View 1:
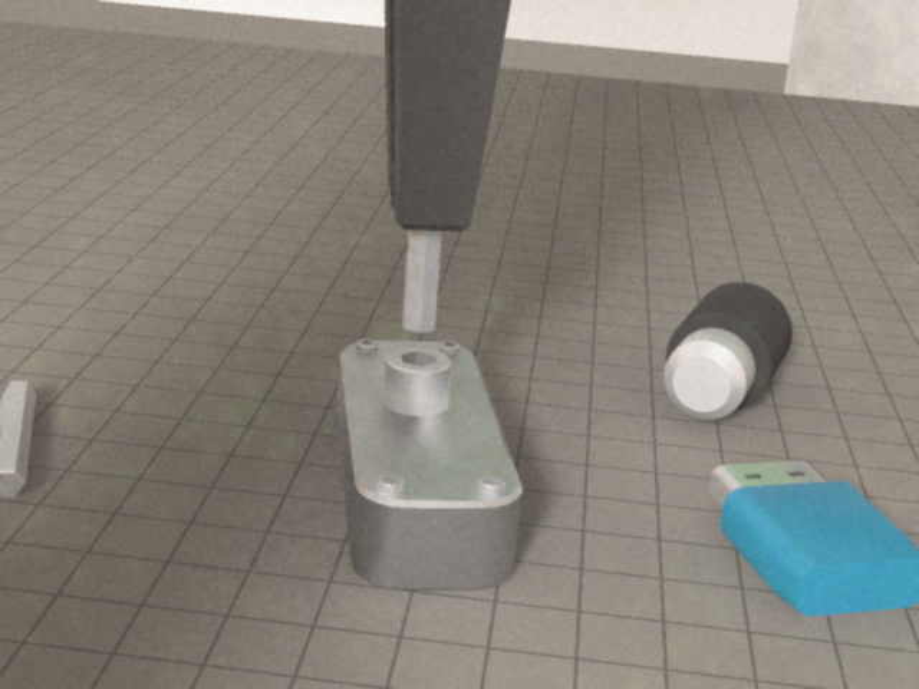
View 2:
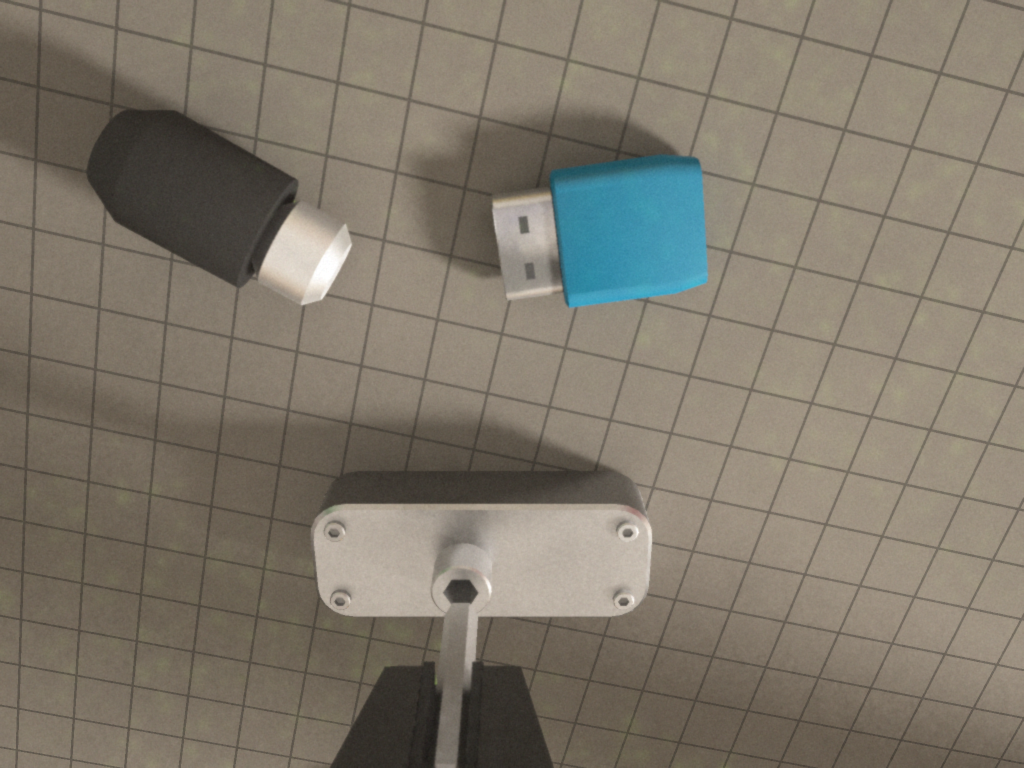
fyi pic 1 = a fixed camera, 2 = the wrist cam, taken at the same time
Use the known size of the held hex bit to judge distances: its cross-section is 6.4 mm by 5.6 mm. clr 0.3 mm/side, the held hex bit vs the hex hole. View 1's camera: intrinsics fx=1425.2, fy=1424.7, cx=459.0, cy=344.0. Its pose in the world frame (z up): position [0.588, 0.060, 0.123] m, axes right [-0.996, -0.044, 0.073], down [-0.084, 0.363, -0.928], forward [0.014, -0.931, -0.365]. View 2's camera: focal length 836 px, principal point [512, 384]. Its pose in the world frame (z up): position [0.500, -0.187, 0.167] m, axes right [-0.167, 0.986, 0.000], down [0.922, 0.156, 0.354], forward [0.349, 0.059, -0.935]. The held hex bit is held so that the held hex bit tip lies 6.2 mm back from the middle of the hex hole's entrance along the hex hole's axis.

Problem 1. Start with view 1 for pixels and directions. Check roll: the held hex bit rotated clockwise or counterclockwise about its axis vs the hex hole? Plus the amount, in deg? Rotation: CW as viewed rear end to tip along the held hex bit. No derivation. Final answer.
0°
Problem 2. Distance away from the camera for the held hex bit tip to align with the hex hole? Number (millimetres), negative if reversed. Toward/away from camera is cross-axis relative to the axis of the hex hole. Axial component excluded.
1
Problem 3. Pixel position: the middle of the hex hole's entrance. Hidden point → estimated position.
[418, 358]
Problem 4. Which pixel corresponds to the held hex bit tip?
[418, 327]
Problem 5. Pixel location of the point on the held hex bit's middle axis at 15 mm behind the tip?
[423, 248]
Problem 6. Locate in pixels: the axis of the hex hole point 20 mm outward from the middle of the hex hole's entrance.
[425, 254]
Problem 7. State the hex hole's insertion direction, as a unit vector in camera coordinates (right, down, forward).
[-0.07, 0.93, 0.36]
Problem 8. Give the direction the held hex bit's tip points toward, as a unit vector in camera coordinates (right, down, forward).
[-0.07, 0.93, 0.36]
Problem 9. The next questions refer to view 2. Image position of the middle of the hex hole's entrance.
[460, 592]
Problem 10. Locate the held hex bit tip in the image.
[461, 613]
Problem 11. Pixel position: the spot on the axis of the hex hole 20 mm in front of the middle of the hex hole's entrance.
[454, 659]
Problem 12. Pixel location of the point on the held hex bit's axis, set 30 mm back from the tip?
[450, 728]
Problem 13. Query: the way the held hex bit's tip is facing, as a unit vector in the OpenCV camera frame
[0.00, -0.35, 0.94]
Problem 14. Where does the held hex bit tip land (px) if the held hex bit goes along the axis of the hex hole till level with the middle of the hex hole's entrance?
[463, 594]
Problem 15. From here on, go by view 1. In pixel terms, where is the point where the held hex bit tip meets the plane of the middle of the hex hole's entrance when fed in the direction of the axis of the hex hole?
[416, 359]
